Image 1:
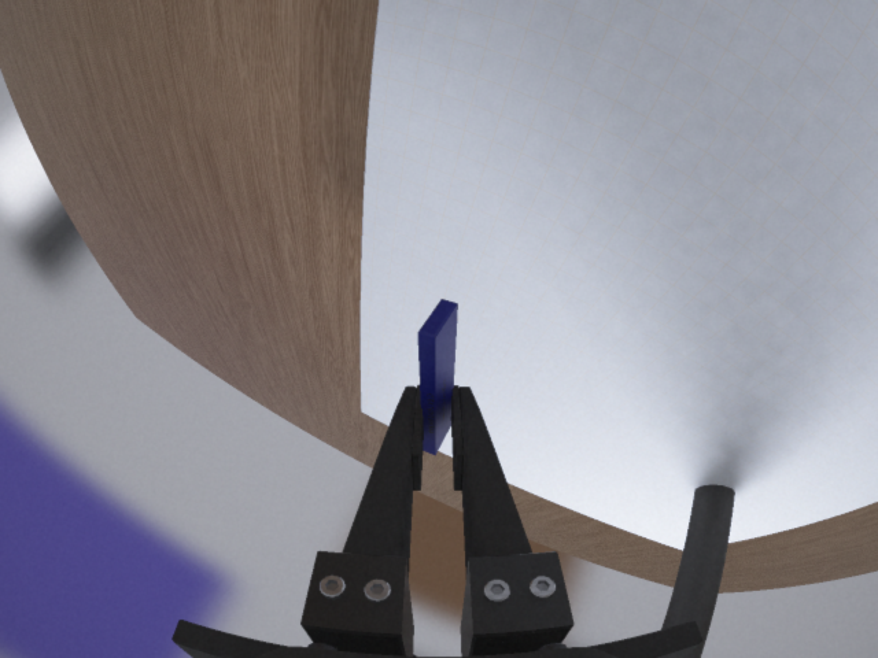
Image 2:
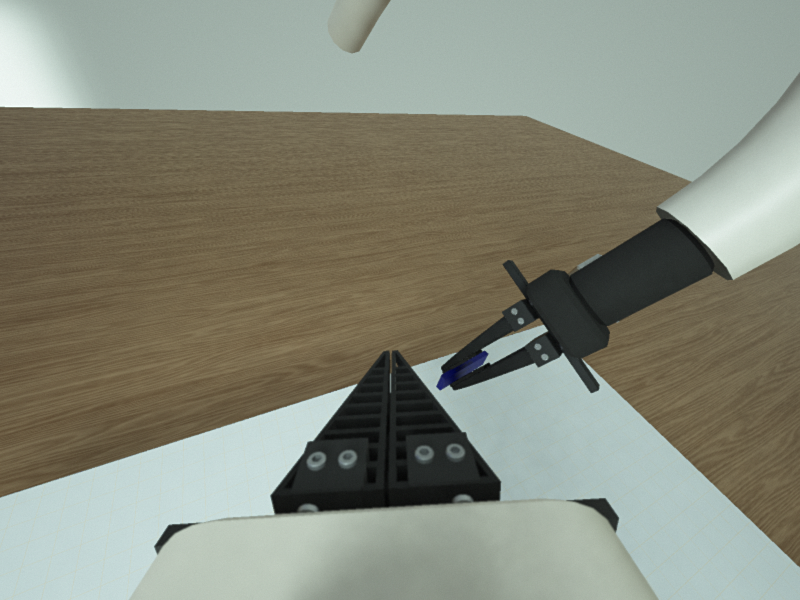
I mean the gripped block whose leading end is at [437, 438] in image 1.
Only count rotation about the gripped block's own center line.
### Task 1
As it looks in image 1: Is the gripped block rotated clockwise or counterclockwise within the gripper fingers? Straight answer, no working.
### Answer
clockwise

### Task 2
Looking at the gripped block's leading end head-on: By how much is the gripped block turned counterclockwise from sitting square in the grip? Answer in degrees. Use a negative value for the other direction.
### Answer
24.4

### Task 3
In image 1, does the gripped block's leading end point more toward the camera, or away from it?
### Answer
away
